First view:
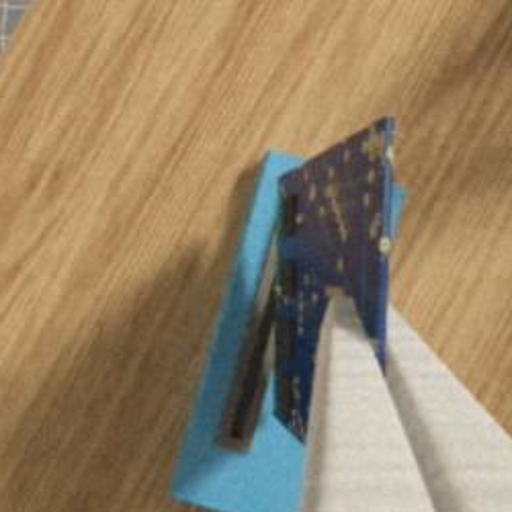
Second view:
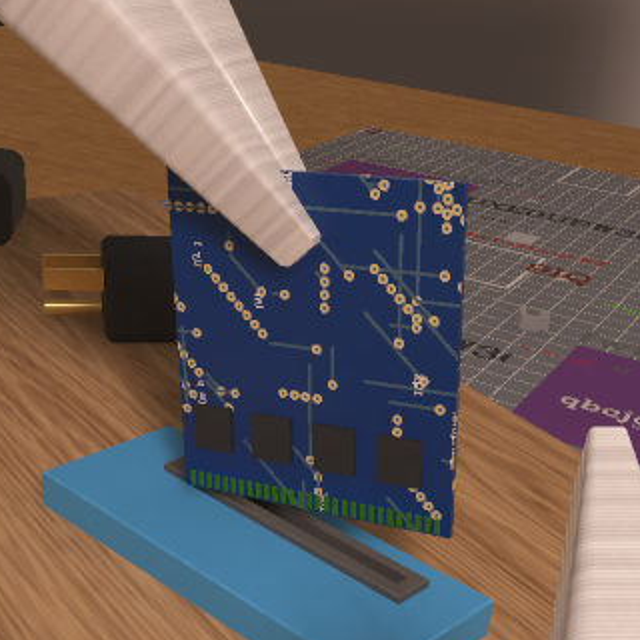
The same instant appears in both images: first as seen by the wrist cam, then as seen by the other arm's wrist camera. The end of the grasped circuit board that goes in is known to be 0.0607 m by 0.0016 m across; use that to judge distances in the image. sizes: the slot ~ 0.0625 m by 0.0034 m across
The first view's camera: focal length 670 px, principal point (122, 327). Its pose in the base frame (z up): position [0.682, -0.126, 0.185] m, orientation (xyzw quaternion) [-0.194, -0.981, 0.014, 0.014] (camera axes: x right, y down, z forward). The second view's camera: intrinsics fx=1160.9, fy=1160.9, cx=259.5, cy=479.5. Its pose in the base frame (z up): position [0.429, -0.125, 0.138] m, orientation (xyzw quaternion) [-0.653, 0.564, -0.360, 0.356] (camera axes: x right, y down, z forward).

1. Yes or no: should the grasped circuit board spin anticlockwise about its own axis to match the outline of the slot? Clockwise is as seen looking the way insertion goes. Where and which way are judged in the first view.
No
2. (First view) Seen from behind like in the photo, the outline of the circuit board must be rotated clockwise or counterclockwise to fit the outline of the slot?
clockwise
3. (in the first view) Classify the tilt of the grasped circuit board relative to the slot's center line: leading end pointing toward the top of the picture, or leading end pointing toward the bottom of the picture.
Up
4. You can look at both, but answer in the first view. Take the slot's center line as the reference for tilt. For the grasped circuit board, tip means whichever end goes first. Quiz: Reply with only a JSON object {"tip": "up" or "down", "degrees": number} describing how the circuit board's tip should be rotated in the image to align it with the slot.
{"tip": "down", "degrees": 7}
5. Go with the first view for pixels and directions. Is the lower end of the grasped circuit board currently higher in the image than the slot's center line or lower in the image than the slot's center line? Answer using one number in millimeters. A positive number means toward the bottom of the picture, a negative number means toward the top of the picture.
-6.2
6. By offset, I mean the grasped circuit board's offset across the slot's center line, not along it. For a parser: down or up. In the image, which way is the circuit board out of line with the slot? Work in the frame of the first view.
up
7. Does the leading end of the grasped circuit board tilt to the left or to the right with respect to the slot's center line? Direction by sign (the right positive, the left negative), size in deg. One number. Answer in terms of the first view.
+1
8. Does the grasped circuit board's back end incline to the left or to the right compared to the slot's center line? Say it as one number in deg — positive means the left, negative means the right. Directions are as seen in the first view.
+1
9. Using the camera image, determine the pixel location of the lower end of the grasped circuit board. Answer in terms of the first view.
(278, 298)
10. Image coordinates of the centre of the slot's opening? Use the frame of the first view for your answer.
(267, 323)
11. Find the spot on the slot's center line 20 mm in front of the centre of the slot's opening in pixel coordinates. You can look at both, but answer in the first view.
(287, 320)
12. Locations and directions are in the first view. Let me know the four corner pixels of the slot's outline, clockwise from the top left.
(292, 207), (304, 211), (241, 440), (228, 436)
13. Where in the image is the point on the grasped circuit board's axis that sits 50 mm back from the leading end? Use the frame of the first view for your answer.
(342, 311)
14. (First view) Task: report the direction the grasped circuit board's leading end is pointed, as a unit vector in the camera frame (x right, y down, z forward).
[0.00, -0.09, 1.00]
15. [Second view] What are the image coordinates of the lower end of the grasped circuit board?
(312, 509)
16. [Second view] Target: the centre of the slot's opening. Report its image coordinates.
(287, 516)
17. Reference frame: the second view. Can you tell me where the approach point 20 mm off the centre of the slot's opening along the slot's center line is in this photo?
(295, 433)
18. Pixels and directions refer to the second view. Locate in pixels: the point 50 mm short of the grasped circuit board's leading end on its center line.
(309, 273)
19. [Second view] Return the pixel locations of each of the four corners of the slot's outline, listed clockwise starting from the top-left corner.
(183, 463), (194, 459), (407, 577), (397, 583)
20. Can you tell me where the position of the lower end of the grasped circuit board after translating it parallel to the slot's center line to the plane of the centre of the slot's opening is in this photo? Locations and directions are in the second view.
(310, 529)
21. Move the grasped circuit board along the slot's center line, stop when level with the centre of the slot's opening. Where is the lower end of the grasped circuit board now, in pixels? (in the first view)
(273, 299)
